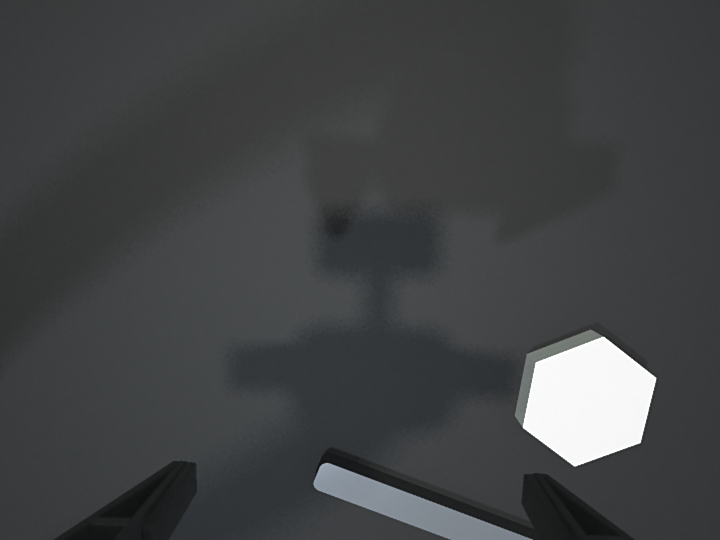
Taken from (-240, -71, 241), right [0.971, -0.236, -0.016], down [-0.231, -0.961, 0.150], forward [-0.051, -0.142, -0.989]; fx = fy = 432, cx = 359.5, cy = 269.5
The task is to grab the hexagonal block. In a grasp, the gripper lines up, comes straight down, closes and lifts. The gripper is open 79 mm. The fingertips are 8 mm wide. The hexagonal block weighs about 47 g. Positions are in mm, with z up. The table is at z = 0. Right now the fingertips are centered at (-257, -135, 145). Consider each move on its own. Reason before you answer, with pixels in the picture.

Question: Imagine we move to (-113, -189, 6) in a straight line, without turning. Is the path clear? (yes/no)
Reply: Path of the gripper's tip: (358, 482) to (634, 356)
Height above the table: 145 mm to 6 mm
After 196 mm, a finger hits the hexagonal block at (555, 354).
Answer: no

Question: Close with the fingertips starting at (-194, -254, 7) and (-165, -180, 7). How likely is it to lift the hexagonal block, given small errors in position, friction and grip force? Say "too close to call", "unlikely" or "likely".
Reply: Open fingertips: (515, 491) and (542, 364)
Their height above the table: 7 mm
Way in: a finger hits the hexagonal block at (540, 366).
Answer: unlikely

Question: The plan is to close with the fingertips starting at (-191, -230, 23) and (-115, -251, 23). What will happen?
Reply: Open fingertips: (521, 470) and (667, 476)
Their height above the table: 23 mm
Way in: clear.
Between the pads: nothing. They close 10 mm short of it.
Answer: The fingers miss it, and close on air.

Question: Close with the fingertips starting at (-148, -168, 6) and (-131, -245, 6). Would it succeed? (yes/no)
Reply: Open fingertips: (567, 336) and (619, 454)
Their height above the table: 6 mm
Way in: clear.
The fingers overlap it by 7 mm from their tips.
Width at the pads: 66 mm
Once gripped, the pads press on it head-on.
Weight: about 47 g
Center of mass: (582, 397), 6 mm horizontally from the middle of where it's gripped
The pads can hold that.
Answer: yes

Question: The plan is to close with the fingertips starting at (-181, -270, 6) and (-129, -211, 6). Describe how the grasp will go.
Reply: Open fingertips: (540, 509) and (613, 399)
Their height above the table: 6 mm
Way in: a finger hits the hexagonal block at (615, 401).
Answer: A finger hits the hexagonal block on the way in.

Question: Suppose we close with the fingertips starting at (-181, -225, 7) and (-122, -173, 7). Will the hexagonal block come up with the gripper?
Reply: Open fingertips: (528, 443) and (616, 334)
Their height above the table: 7 mm
Way in: clear.
The fingers overlap it by 6 mm from their tips.
Width at the pads: 66 mm
Once gripped, the pads press on it head-on.
Weight: about 47 g
Center of mass: (582, 397), 8 mm horizontally from the middle of where it's gripped
The pads can hold that.
Answer: Yes

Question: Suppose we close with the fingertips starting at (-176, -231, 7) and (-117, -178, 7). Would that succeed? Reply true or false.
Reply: Open fingertips: (538, 448) and (626, 341)
Their height above the table: 7 mm
Way in: clear.
The fingers overlap it by 7 mm from their tips.
Width at the pads: 66 mm
Once gripped, the pads press on it head-on.
Weight: about 47 g
Center of mass: (582, 397), 1 mm horizontally from the middle of where it's gripped
The pads can hold that.
Answer: true

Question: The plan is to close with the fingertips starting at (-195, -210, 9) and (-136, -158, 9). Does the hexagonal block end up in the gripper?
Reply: Open fingertips: (501, 426) and (589, 315)
Their height above the table: 9 mm
Way in: clear.
The fingers overlap it by 4 mm from their tips.
They meet a corner or a slope.
That's too steep for friction to hold.
Answer: No
